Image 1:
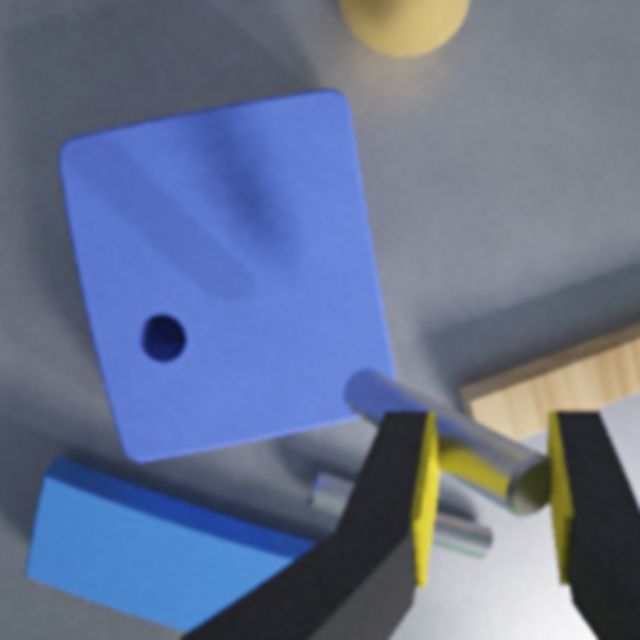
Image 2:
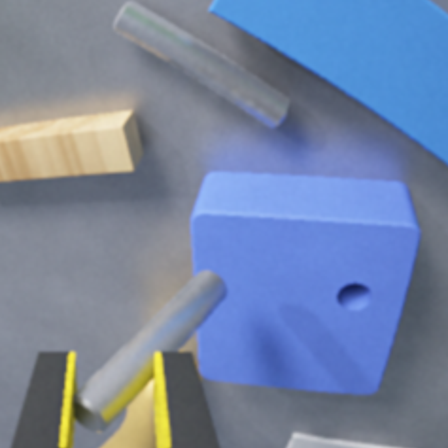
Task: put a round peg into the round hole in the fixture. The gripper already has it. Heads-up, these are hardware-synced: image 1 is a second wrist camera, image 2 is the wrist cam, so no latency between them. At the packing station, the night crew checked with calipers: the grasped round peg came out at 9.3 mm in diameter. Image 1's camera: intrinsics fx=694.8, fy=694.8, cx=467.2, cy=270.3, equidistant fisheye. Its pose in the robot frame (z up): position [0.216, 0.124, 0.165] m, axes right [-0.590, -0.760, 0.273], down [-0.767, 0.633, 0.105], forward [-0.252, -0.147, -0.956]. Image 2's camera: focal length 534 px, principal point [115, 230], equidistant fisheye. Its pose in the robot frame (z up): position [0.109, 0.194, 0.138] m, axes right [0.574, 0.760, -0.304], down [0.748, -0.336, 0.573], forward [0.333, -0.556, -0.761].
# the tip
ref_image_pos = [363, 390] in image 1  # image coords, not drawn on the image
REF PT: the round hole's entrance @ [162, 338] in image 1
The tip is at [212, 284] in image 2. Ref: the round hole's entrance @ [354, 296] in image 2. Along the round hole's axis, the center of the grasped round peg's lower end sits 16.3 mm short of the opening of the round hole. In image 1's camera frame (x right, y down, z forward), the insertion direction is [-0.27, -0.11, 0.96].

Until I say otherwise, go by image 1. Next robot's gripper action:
Swing the round peg's back end 19° left and 2° toward the top of the picture, pivoting on its tip. Shift the round peg 40 mm left and 8 mm toward the top of the picture. Then slide it straight in.
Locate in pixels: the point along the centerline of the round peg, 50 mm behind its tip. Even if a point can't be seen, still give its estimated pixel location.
[535, 488]
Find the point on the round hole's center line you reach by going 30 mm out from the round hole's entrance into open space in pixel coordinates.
[135, 374]
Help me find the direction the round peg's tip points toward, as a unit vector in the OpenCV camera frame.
[-0.58, -0.13, 0.81]
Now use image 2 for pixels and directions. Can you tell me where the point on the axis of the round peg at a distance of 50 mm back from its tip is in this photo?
[85, 416]
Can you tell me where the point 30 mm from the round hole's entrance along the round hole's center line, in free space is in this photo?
[356, 379]
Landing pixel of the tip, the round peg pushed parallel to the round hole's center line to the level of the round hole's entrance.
[222, 246]
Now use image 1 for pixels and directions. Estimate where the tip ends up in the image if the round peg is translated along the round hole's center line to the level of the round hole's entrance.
[353, 370]
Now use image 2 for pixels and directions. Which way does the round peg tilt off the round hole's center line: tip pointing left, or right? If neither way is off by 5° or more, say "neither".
Right
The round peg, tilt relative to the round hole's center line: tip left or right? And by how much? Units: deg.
Right, 19°
